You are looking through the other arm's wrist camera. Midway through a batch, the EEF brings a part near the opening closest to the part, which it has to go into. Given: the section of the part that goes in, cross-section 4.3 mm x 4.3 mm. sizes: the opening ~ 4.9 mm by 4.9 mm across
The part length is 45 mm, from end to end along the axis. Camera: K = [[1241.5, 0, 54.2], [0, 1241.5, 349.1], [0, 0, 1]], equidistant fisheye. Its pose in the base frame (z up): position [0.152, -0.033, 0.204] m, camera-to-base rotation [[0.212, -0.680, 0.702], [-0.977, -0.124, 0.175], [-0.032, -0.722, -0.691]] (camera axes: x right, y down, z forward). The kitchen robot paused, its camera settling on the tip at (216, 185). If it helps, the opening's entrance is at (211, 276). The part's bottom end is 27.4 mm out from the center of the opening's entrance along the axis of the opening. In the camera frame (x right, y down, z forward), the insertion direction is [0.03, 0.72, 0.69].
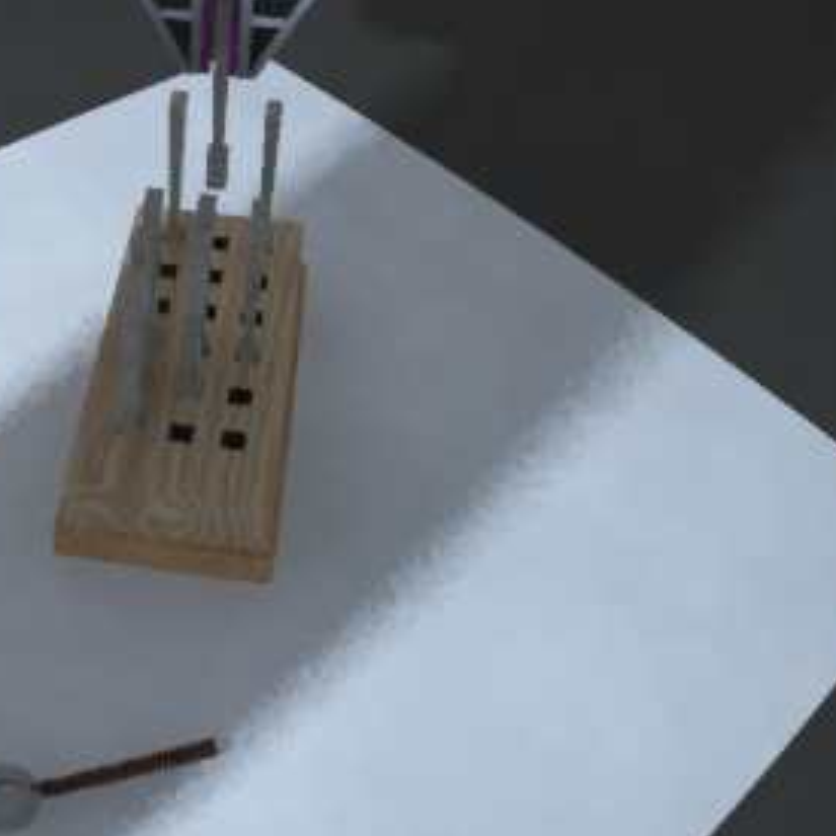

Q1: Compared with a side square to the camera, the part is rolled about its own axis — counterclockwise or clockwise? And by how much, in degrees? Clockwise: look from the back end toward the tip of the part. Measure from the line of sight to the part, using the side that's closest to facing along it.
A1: Can't tell exactly from this view: probably between 44.0 degrees clockwise and 13.0 degrees counterclockwise. I'd look again from closer, or from another side.
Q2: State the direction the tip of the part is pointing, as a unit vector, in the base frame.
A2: [0.00, -0.01, -1.00]
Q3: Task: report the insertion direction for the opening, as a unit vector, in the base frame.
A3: [0.00, 0.00, -1.00]
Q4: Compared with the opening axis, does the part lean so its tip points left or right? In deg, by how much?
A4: Right, 0.6 degrees
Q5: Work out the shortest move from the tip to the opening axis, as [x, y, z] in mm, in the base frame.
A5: [2.6, 0.0, 0.0]
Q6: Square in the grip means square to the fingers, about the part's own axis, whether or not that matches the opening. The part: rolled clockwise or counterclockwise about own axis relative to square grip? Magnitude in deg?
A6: Can't tell exactly from this view: somewhere between 47.0 degrees clockwise and 11.0 degrees counterclockwise. A closer look or another angle would help.
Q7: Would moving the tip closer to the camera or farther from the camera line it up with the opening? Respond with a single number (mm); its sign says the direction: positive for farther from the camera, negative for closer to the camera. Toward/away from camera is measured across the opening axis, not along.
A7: 3
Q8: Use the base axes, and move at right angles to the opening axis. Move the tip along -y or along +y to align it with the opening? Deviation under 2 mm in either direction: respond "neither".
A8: neither
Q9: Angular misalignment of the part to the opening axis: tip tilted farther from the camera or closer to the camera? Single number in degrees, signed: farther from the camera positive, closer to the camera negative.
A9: 0.0
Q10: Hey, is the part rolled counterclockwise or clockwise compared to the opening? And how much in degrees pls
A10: Hard to tell from this view: probably between 22.0 degrees clockwise and 36.0 degrees counterclockwise. A closer look or another angle would help.
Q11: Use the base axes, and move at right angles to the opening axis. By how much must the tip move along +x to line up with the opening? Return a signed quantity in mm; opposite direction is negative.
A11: 3
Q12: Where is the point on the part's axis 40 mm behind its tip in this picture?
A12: (223, 18)
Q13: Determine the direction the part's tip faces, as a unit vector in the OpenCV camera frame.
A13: [0.04, 0.72, 0.69]
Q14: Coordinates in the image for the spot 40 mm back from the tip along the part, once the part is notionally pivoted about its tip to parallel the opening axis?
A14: (225, 18)
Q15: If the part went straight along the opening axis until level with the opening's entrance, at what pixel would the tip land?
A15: (210, 283)
